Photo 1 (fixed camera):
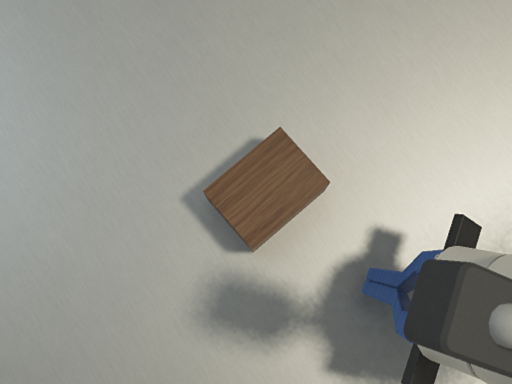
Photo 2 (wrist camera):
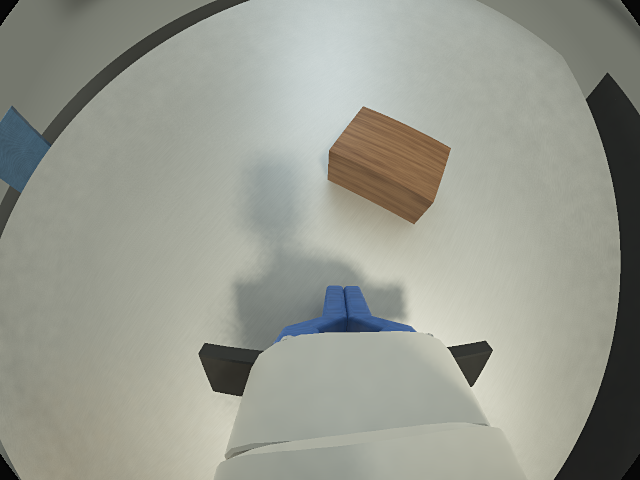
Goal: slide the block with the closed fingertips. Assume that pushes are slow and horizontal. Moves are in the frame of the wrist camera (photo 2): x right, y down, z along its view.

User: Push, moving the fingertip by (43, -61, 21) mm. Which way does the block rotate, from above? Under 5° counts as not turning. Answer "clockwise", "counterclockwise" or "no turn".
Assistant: counterclockwise

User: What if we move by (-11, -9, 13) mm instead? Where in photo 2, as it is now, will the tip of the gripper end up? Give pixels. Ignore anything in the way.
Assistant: (318, 273)
